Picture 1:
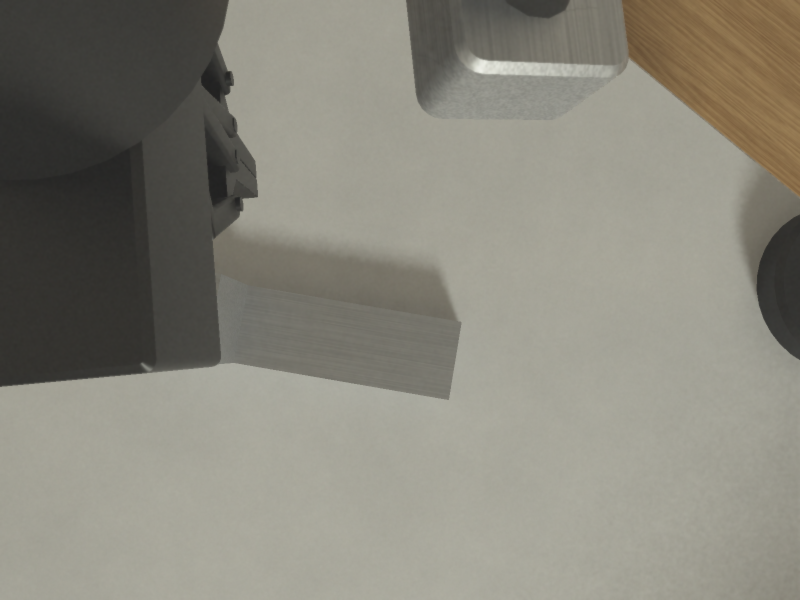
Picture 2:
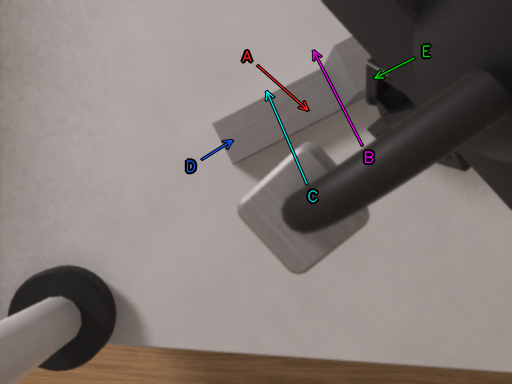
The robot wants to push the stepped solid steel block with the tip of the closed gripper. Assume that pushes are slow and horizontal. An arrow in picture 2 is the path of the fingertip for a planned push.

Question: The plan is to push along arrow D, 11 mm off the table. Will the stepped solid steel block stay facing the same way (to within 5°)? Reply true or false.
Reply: true

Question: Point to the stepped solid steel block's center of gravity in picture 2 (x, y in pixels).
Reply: (330, 86)
